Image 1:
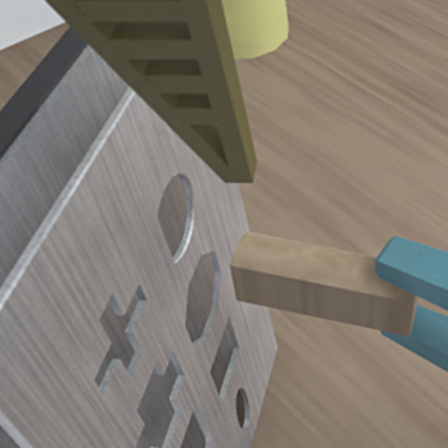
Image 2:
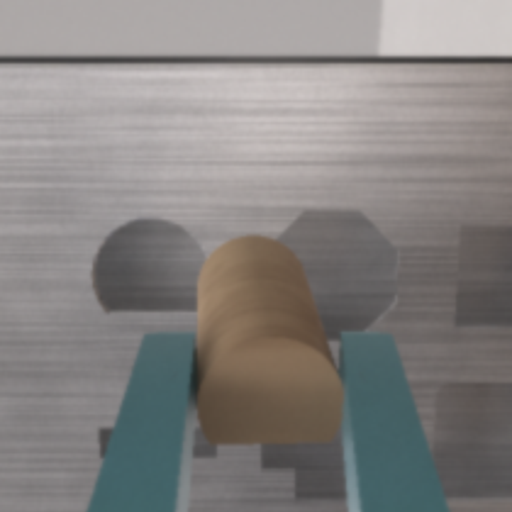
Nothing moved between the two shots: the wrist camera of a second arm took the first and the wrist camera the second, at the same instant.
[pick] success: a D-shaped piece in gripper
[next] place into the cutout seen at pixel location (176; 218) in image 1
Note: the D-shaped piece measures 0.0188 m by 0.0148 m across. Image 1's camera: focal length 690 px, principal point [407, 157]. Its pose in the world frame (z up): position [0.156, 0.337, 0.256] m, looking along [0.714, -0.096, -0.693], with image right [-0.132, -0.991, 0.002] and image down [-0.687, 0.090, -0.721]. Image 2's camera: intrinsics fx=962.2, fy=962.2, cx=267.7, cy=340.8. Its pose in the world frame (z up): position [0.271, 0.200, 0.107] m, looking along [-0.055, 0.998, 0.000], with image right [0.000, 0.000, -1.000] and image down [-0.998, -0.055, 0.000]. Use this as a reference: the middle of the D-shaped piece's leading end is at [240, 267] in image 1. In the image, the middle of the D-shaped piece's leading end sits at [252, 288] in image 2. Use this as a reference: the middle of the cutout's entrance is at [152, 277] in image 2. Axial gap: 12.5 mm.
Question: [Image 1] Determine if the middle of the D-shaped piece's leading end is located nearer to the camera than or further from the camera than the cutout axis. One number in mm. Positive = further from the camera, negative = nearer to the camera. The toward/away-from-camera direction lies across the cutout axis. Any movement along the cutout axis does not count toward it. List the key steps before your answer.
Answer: Image 1: tip at [240, 267], cutout at [176, 218]
Image 2: tip at [252, 288], cutout at [152, 277]
Let g be the gap along the axis, d the offset away from image 1's camera, and s the offset downward in image 1
s ≈ 10.6 mm
In image 1 it looks 17.3 mm out along the axis: 0.93 g + 0.38 d - 0.01 s = 17.3
In image 2 it looks -6.2 mm out along the axis: 0.25 g - 0.88 d + 0.4 s = -6.2
Solving: g = 12.4 mm, d = 15.4 mm
=> 15.4
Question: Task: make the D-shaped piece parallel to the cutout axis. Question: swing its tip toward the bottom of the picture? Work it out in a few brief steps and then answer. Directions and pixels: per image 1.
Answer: Tip at [240, 267]
30 mm back along its center line: [351, 289]
If it were straight, that would be at [353, 277]
The difference has a component of 12.7 px toward the bottom of the picture
At about 3.94 px/mm, that's 12.7 / 3.94 = 3.2 mm
Its tail end leans asin(3.2 / 30) = 6° that way, so its tip points toward the top of the picture
=> Yes
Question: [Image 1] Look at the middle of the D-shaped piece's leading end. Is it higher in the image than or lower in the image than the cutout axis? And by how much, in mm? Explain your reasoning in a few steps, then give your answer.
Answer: Tip at [240, 267], cutout at [176, 218]
Gap along the axis ≈ 12.5 mm
Pushed straight in, it lands at [194, 262]
Its miss has a component of 42.2 px toward the bottom of the picture
Scale that way ≈ 4.0 px/mm
Offset = 42.2 / 4.0 = 10.6 mm
=> Lower, 10.6 mm
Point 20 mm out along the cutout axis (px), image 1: [256, 225]
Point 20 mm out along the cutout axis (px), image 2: [138, 305]
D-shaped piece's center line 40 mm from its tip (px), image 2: [267, 383]
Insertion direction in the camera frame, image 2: [0.00, -0.29, 0.96]
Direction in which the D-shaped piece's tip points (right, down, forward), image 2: [-0.07, -0.37, 0.93]
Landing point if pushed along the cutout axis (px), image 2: [253, 272]
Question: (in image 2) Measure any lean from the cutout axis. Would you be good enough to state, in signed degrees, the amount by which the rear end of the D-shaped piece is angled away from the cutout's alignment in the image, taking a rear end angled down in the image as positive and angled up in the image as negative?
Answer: +5°
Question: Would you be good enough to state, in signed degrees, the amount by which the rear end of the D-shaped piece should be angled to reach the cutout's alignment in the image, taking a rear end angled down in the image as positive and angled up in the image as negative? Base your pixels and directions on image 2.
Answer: -5°
